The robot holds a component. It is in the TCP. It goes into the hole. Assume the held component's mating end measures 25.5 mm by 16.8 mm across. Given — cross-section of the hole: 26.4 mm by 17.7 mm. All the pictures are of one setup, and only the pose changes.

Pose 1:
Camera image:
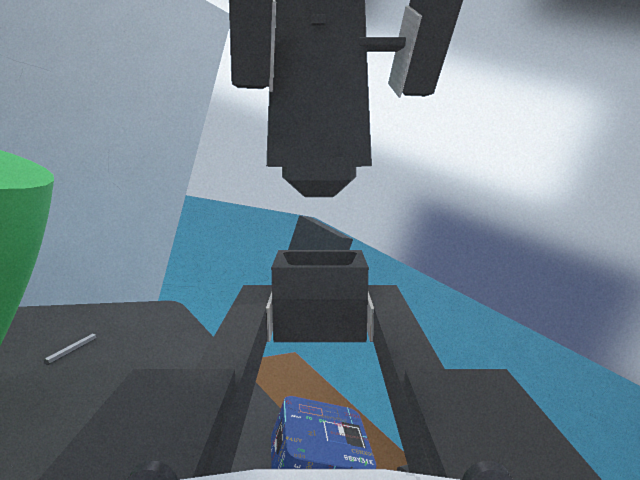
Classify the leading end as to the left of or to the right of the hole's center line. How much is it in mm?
0.2 mm left

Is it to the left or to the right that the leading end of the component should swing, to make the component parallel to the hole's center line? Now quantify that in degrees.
0°

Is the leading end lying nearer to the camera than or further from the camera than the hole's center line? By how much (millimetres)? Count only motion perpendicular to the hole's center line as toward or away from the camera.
0.1 mm further
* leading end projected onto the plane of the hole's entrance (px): [319, 258]
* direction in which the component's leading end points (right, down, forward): [0.00, 0.97, 0.22]

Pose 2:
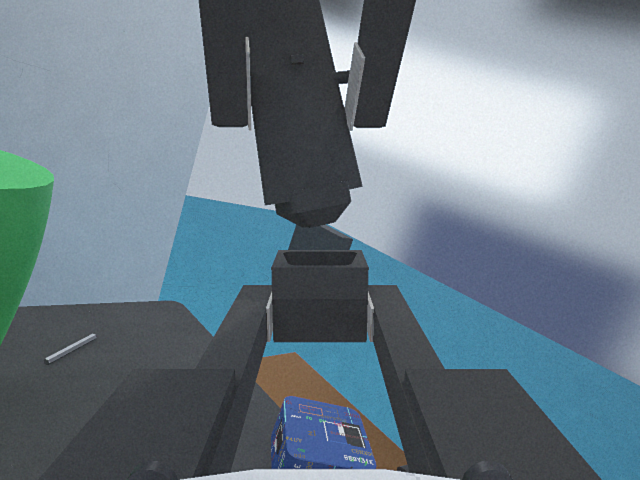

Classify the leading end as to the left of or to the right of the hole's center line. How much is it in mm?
0.1 mm right

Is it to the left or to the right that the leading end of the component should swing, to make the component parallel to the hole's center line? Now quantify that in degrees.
10° left

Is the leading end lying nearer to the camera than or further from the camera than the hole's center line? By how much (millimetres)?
0.4 mm further
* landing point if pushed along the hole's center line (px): [320, 257]
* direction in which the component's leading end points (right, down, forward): [0.18, 0.97, 0.14]

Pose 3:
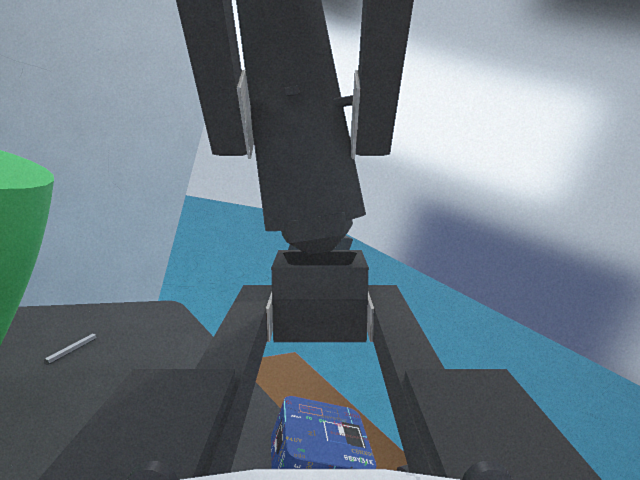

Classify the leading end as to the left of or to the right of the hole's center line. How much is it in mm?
0.0 mm

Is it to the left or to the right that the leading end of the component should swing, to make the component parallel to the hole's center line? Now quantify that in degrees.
9° left

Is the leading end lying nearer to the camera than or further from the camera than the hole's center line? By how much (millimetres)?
0.4 mm further
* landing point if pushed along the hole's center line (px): [320, 257]
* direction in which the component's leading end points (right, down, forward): [0.16, 0.96, 0.23]

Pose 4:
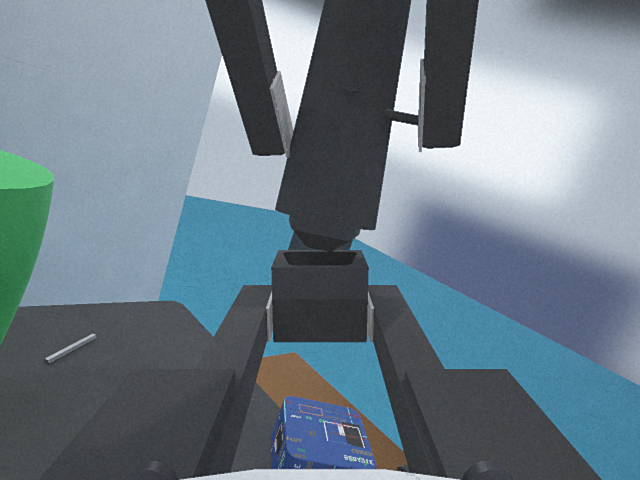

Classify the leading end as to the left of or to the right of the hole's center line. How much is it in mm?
0.1 mm left

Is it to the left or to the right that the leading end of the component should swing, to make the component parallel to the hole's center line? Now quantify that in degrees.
11° right

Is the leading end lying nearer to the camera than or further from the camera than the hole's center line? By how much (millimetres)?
0.2 mm further
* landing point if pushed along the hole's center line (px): [319, 257]
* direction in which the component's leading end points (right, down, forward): [-0.19, 0.96, 0.23]

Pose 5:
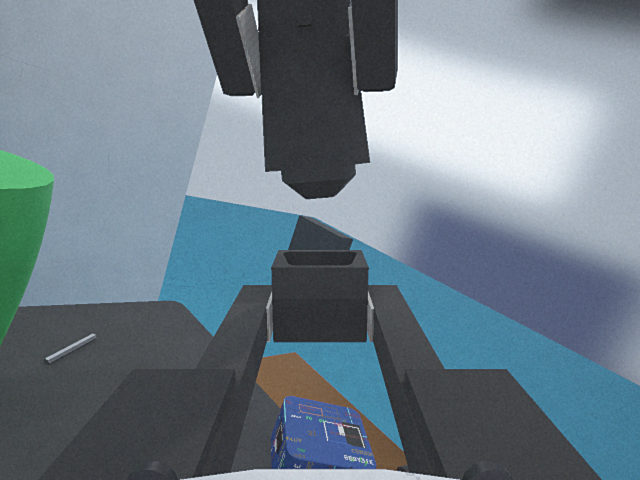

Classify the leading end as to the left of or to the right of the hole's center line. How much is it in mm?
0.0 mm

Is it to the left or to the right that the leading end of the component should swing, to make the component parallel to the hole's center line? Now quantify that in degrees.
5° left

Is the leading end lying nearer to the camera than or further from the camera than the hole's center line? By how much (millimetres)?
0.1 mm nearer
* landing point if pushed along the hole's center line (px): [320, 258]
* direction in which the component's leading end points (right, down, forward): [0.09, 0.97, 0.22]

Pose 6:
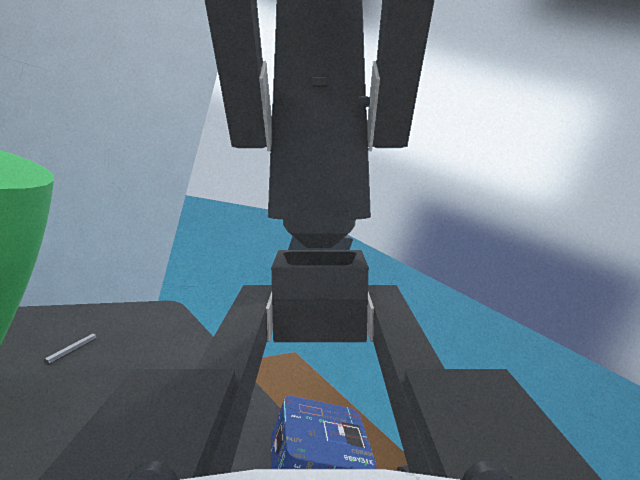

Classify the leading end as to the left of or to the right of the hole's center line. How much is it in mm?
0.2 mm left

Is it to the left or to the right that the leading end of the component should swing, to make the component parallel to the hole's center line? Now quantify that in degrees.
0°

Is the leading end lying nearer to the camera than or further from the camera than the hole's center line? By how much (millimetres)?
0.3 mm nearer
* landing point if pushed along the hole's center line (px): [319, 258]
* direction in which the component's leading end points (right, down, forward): [0.00, 0.97, 0.22]

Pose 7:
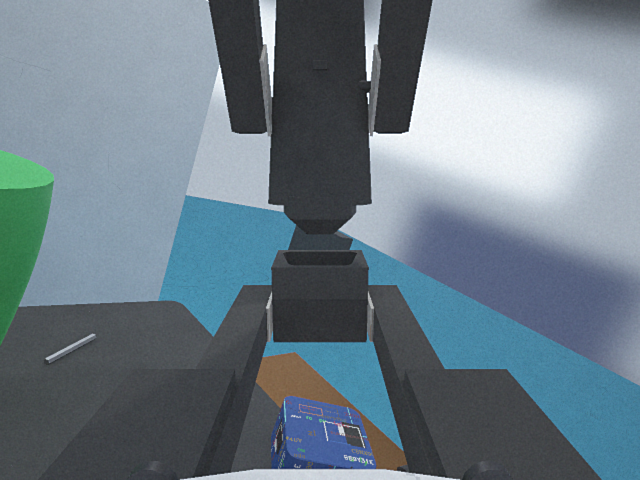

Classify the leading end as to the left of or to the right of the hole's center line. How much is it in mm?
0.0 mm

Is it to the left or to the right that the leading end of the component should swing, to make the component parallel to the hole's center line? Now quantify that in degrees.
0°

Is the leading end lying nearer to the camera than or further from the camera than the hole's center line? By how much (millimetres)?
0.0 mm
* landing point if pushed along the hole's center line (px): [320, 258]
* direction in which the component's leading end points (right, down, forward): [0.00, 0.97, 0.22]

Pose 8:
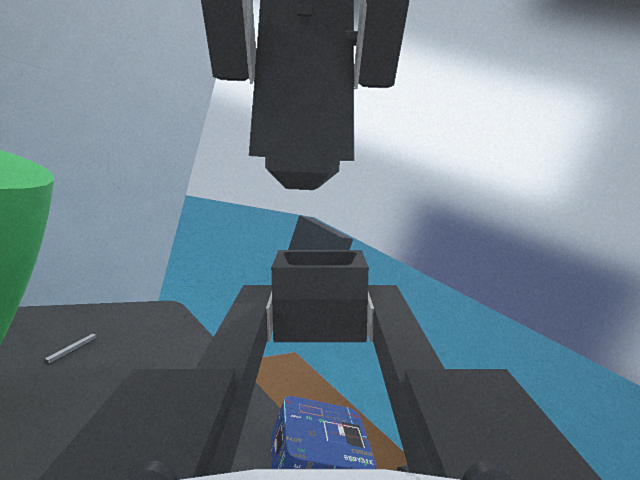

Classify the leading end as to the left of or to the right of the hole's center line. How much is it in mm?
6.5 mm left

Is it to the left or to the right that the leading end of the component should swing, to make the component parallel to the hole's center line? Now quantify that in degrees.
3° right

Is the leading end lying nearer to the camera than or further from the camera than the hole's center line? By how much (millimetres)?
0.6 mm further
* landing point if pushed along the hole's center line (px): [301, 257]
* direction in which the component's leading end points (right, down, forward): [-0.05, 0.97, 0.22]
